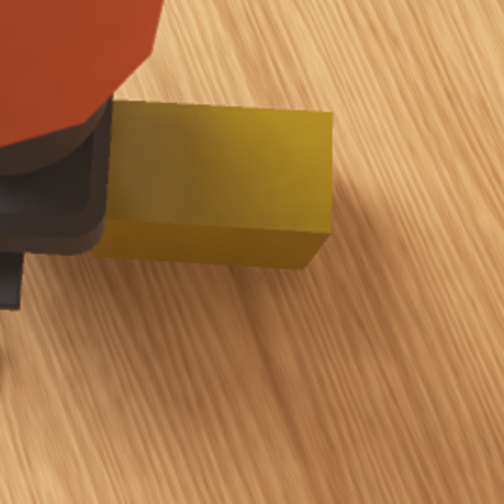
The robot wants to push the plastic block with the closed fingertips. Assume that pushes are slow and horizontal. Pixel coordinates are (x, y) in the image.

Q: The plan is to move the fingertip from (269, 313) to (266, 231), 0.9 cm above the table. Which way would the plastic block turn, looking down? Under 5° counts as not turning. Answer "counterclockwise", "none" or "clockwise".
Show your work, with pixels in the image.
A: In the image, it goes mostly up.
The center of mass is at (207, 188). Projected to the push's height, it's at (203, 200).
The push's line passes right of the center of mass.
Pushing up, right of the center of mass, turns it counterclockwise.
Answer: counterclockwise
